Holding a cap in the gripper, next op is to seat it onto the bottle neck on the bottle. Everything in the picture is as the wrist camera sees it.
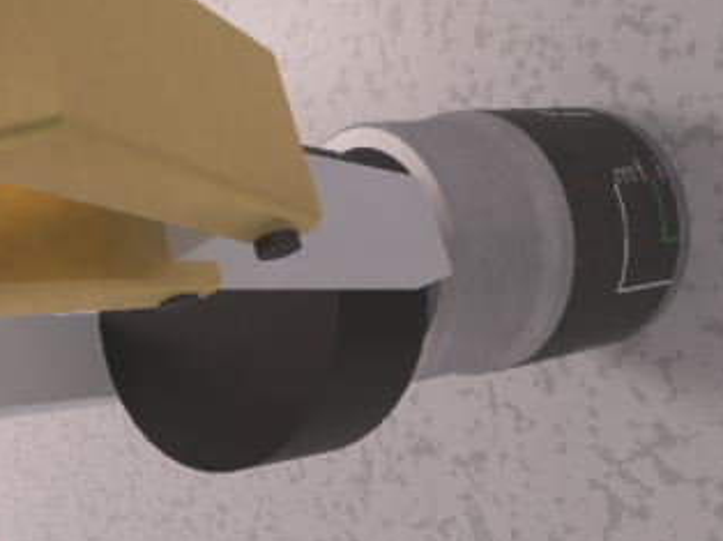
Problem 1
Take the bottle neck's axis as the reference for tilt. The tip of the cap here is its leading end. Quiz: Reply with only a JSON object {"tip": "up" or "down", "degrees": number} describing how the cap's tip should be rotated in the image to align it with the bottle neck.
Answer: {"tip": "up", "degrees": 6}

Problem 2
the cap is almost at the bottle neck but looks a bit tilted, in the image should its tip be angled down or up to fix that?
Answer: its tip should be angled up.

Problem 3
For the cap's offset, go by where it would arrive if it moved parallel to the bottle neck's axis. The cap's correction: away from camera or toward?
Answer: Away from the camera.

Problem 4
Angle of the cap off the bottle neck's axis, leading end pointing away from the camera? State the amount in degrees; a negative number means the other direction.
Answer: 16

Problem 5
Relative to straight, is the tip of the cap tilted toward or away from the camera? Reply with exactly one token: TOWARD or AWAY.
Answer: AWAY

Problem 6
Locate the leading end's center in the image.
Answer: (296, 299)

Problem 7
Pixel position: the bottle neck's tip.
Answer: (364, 256)

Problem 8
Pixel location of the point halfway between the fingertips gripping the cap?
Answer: (274, 301)

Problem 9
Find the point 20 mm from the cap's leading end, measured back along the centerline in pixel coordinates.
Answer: (218, 300)

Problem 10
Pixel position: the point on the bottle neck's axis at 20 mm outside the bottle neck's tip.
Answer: (279, 267)

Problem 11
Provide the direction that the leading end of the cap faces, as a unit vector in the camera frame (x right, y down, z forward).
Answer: [0.69, 0.02, 0.72]

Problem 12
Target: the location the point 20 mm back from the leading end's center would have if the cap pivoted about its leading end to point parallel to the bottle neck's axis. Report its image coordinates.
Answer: (200, 314)

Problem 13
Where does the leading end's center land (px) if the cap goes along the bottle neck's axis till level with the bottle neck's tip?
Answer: (374, 287)

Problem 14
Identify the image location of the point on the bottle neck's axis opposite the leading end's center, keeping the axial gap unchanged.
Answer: (286, 266)
